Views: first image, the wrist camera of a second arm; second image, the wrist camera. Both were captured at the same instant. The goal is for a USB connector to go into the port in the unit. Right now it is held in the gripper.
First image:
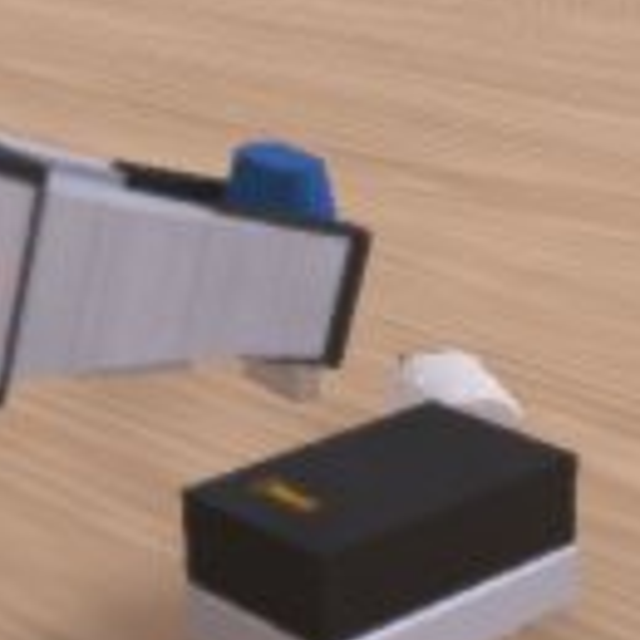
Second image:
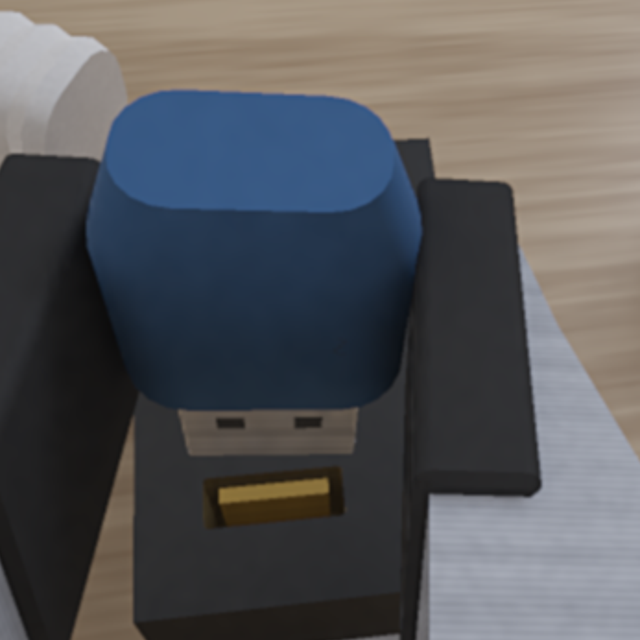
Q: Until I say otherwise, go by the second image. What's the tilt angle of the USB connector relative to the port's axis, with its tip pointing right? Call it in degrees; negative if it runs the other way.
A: -2
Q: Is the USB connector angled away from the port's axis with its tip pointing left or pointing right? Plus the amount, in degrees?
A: left, 2 deg
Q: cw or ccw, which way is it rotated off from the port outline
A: cw
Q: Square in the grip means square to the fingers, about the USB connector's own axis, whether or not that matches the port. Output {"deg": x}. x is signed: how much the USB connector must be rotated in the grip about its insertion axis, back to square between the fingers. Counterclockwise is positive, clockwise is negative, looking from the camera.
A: {"deg": -4}
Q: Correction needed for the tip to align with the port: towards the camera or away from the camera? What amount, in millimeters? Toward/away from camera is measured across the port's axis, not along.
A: away, 1.2 mm
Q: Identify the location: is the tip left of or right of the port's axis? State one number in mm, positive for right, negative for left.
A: +0.9
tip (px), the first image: [281, 387]
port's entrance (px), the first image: [287, 494]
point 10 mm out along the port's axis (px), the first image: [285, 428]
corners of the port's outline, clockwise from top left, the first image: [247, 486], [273, 476], [329, 502], [303, 512]
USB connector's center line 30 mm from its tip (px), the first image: [279, 171]
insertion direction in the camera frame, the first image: [0.02, 0.89, 0.45]
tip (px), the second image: [272, 428]
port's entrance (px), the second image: [274, 496]
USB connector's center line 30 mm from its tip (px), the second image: [255, 176]
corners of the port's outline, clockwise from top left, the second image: [202, 478], [341, 465], [346, 515], [203, 529]
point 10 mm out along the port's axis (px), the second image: [265, 451]
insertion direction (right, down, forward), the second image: [-0.10, 0.48, 0.87]
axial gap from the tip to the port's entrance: 16.7 mm
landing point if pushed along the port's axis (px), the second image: [286, 507]
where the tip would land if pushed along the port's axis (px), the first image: [286, 498]
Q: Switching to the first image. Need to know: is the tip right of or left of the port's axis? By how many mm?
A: left, 0.2 mm
